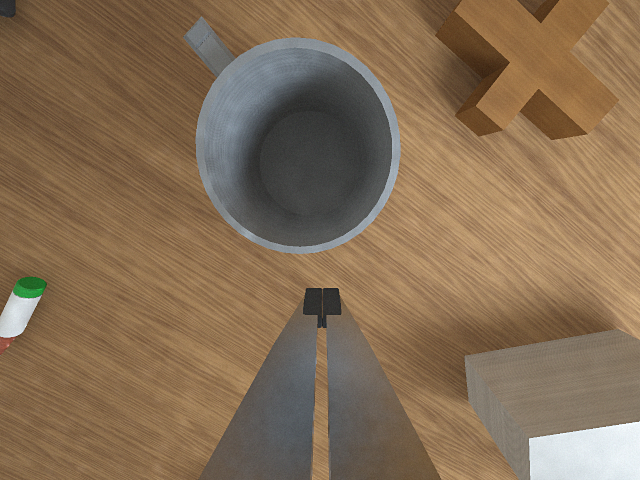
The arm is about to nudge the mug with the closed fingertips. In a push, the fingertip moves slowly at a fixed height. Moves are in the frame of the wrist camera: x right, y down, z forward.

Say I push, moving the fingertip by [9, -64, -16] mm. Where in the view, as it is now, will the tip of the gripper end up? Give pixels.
[336, 194]

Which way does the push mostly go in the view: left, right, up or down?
up

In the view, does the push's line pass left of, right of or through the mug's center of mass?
Right of it

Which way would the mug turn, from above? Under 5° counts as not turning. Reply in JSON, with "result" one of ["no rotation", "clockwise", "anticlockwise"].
{"result": "anticlockwise"}

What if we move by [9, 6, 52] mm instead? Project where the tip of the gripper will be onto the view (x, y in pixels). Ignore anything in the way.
[332, 287]

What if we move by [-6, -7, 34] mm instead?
[314, 275]
